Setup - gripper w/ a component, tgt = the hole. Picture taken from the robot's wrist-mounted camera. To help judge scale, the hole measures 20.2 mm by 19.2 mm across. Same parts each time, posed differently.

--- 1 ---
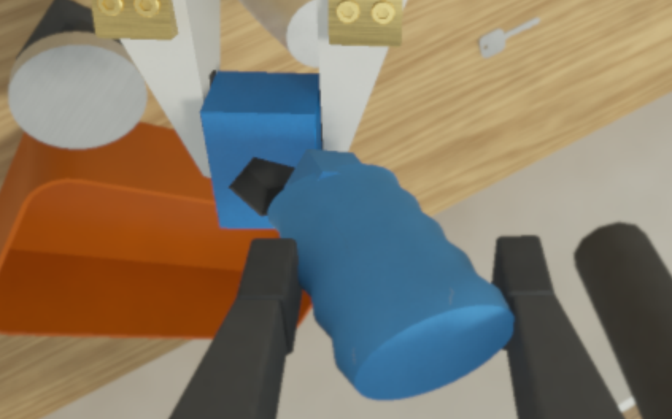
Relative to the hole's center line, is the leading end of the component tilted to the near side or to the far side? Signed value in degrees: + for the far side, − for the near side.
+17.3
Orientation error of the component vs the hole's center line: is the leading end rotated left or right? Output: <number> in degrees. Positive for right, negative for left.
-19.8
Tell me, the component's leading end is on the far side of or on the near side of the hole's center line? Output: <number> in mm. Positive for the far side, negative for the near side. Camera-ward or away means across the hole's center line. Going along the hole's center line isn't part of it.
-11.9
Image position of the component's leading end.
(321, 179)

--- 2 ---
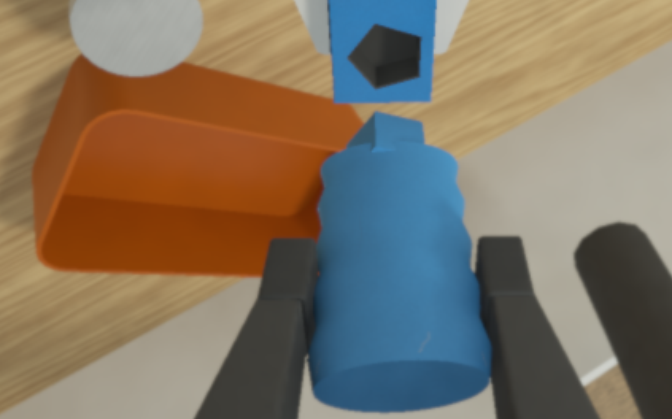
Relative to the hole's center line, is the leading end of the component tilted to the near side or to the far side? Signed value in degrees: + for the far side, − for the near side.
-0.1
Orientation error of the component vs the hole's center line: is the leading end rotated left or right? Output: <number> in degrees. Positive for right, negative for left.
-0.4
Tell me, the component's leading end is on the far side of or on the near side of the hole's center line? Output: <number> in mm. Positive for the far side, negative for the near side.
+8.3
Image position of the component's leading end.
(388, 140)

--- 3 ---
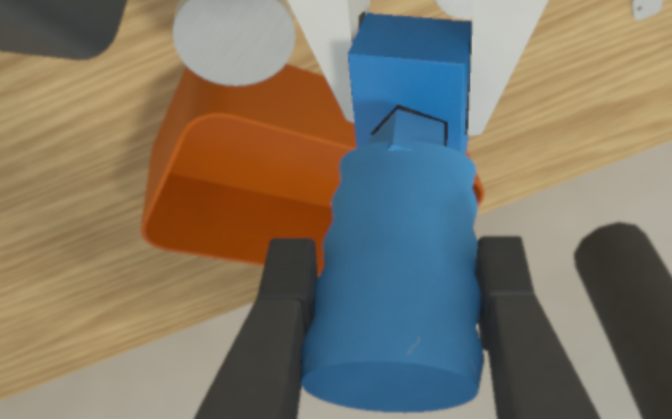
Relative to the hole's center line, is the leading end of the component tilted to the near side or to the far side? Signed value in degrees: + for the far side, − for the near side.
+3.3
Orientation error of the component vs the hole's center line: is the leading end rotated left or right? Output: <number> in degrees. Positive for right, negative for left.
-7.3
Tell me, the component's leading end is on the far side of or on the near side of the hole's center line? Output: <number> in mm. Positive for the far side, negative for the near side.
-2.6
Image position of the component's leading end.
(410, 139)

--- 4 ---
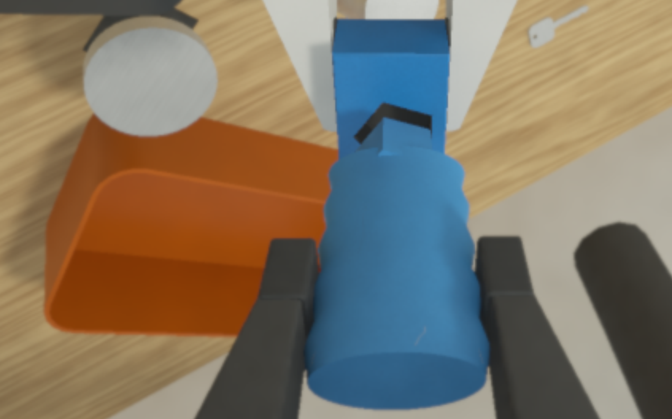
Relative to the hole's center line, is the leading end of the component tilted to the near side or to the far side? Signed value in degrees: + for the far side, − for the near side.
0.0
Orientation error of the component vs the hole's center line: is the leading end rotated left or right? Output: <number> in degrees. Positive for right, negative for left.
0.0
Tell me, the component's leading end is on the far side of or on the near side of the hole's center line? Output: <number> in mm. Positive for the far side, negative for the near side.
0.0
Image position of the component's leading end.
(396, 148)

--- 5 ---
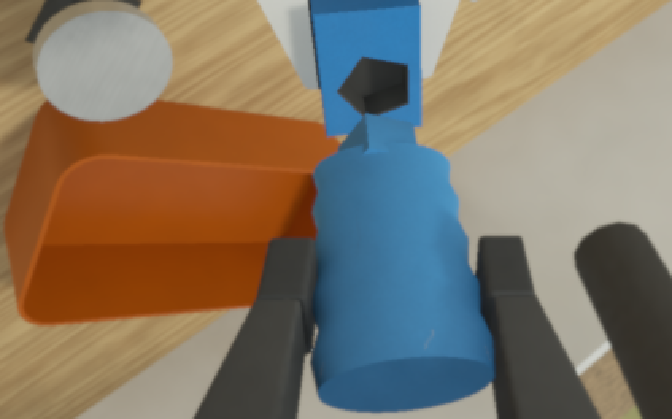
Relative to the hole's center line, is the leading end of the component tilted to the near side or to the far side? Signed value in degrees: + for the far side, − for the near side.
+0.5
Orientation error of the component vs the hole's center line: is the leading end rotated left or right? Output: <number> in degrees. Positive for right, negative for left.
+2.7
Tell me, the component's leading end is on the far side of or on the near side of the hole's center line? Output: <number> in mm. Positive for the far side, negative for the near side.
+0.8
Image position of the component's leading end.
(379, 142)

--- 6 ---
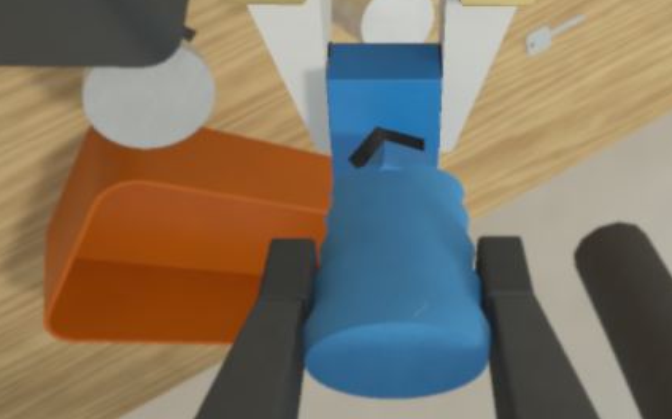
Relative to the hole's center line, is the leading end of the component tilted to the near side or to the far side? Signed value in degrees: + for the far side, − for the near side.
+10.8
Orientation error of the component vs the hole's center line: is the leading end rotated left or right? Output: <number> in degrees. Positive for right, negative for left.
+0.3
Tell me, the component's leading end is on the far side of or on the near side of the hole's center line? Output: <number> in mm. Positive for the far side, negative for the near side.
+0.9
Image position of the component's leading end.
(397, 173)
